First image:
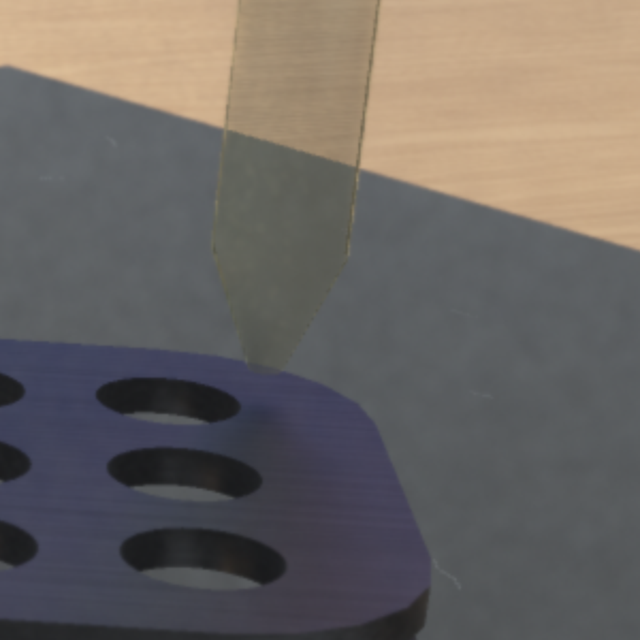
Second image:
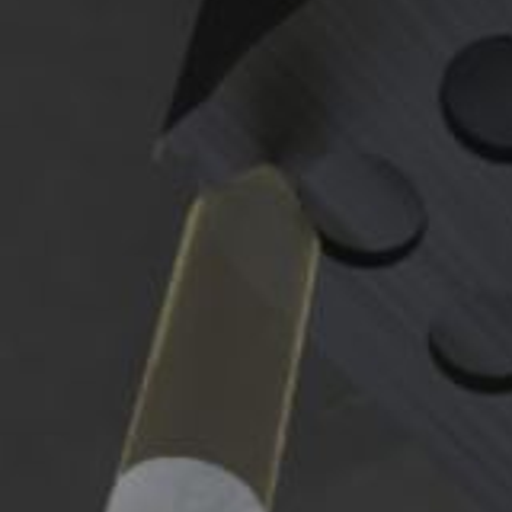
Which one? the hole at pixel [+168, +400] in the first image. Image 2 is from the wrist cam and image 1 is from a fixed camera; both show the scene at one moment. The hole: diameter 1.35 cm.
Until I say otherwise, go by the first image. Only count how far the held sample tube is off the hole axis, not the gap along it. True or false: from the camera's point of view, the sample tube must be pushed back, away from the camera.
False
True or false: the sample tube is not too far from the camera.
False
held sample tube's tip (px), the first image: [265, 369]
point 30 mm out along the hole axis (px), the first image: [202, 79]
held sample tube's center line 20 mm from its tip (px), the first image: [290, 159]
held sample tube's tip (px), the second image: [267, 179]
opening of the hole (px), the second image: [361, 211]
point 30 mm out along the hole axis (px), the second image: [332, 384]
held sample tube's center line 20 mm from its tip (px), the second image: [241, 291]
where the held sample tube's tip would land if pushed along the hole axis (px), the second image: [270, 166]
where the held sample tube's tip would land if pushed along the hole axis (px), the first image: [262, 393]
